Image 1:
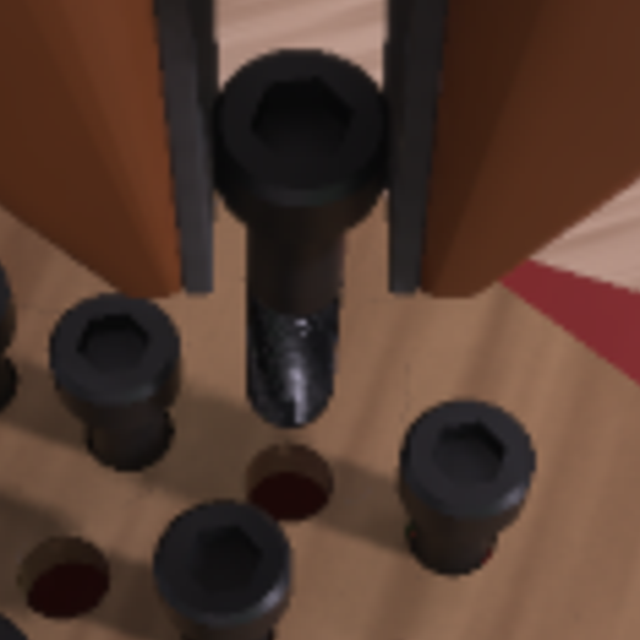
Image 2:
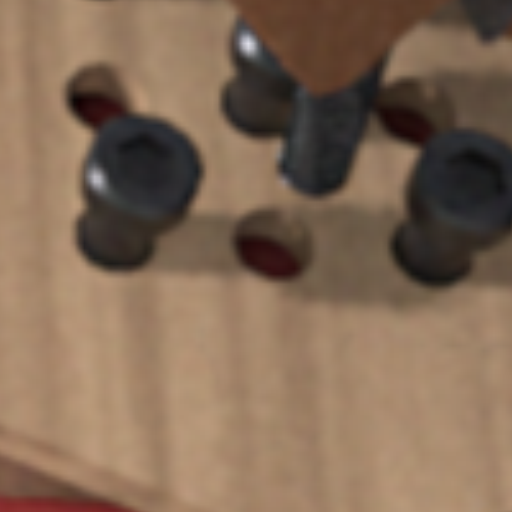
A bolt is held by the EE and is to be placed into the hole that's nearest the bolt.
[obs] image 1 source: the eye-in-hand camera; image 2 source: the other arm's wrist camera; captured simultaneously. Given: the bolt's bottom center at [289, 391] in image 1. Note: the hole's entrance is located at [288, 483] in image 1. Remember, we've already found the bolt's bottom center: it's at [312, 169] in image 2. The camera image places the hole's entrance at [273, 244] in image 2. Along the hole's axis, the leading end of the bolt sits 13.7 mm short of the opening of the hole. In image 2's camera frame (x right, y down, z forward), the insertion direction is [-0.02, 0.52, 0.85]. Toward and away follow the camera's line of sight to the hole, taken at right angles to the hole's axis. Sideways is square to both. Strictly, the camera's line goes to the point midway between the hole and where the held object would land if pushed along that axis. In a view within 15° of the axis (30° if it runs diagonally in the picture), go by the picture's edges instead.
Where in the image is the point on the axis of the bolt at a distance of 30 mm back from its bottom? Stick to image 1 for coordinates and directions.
[299, 160]

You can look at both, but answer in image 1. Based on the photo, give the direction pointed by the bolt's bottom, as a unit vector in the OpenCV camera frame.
[-0.02, 0.31, 0.95]

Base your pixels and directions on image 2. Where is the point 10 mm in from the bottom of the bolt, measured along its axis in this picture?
[335, 98]

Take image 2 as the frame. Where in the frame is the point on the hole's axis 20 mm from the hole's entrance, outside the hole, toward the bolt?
[330, 128]

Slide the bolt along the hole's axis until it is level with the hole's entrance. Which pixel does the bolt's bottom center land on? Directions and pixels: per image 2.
[274, 247]

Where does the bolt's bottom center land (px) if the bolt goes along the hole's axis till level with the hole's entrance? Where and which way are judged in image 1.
[289, 479]

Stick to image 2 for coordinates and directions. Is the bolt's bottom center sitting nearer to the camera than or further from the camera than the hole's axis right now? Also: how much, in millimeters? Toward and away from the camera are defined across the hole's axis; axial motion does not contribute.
0 mm

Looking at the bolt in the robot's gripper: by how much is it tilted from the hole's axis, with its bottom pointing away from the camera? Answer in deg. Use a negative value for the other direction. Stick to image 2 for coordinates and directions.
-3

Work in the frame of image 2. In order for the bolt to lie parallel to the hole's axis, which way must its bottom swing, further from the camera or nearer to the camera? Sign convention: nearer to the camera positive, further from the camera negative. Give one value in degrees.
-3

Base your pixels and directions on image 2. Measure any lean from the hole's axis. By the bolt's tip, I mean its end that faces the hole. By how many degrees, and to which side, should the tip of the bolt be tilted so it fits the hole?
5° to the left

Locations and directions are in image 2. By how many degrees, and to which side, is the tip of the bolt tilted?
5° to the right

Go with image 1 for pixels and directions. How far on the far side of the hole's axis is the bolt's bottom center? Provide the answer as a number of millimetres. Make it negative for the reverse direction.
0
